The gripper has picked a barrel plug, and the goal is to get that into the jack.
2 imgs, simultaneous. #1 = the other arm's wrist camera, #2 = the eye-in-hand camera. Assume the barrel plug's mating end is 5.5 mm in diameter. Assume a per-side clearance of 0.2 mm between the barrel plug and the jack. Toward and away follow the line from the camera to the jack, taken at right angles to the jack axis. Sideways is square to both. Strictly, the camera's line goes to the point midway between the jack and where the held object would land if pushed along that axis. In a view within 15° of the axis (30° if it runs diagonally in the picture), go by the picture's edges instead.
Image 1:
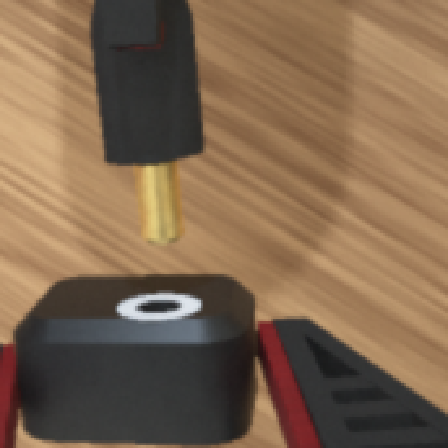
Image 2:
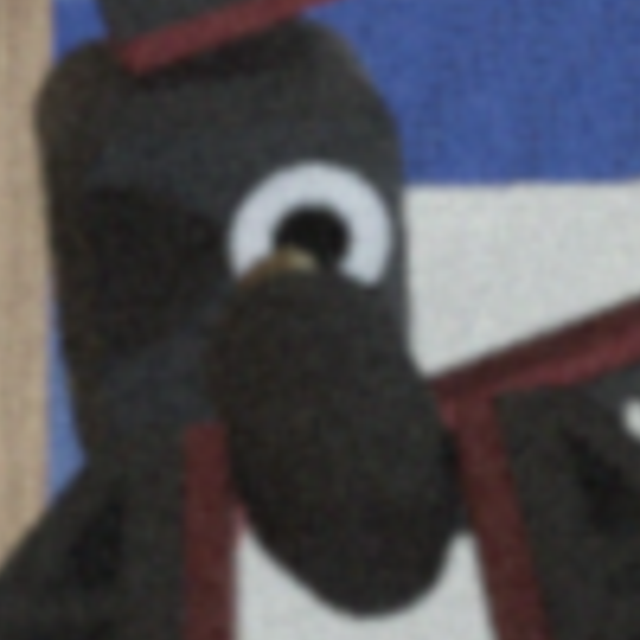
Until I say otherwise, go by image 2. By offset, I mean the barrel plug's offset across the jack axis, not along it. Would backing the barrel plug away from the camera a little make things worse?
No

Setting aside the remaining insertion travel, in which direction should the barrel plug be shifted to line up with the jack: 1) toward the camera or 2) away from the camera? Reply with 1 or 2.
2

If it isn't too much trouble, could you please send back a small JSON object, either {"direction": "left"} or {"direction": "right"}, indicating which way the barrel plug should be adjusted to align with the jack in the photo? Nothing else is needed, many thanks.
{"direction": "right"}

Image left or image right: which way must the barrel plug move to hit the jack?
Image right

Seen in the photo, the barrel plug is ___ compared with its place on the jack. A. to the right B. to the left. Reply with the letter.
B

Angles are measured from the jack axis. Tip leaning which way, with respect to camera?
Toward the camera.
